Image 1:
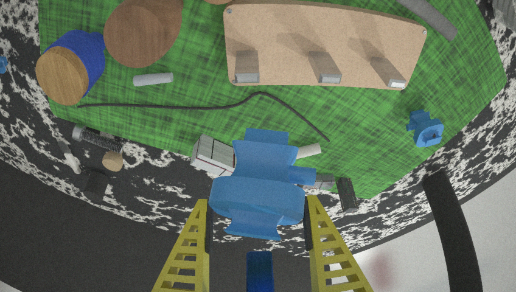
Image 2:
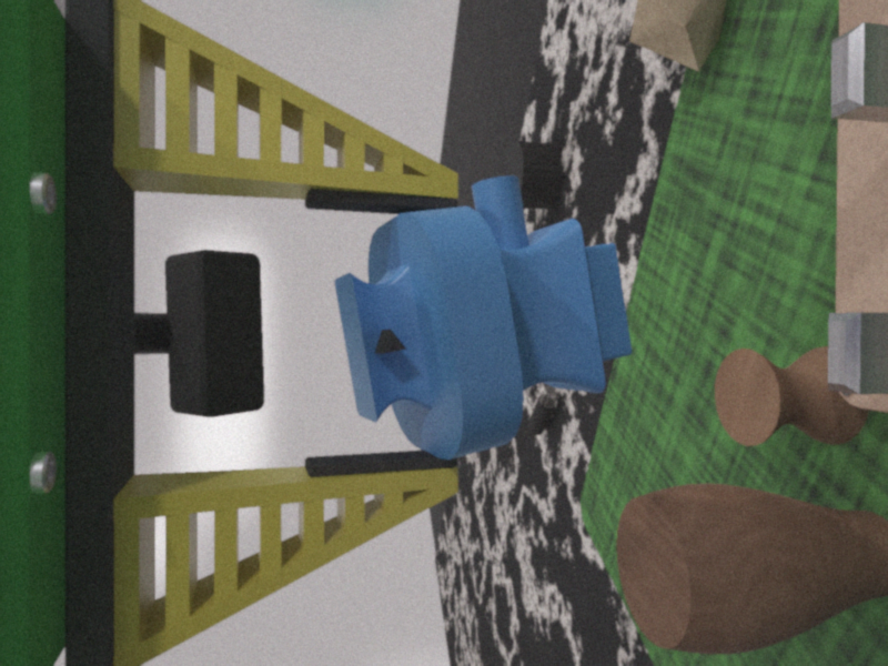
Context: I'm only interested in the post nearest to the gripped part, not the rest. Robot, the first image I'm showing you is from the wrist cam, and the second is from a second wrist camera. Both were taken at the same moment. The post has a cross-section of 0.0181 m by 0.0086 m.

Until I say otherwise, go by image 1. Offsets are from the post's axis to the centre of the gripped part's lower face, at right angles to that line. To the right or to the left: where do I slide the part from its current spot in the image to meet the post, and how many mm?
To the left, 11.0 mm

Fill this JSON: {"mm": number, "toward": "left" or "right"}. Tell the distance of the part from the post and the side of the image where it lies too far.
{"mm": 11.0, "toward": "right"}

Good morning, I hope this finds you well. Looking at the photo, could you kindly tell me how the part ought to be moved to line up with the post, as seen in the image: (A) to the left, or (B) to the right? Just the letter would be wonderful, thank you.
A

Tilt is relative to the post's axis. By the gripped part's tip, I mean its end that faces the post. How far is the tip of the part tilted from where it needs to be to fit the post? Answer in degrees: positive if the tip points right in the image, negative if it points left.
+10°

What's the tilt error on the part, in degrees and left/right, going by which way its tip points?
10° right

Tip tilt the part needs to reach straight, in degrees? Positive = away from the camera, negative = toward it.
+11°

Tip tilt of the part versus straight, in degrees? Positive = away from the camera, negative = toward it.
-11°

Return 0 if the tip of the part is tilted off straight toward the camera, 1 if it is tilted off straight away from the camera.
0

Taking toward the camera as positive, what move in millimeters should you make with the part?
0.8 mm
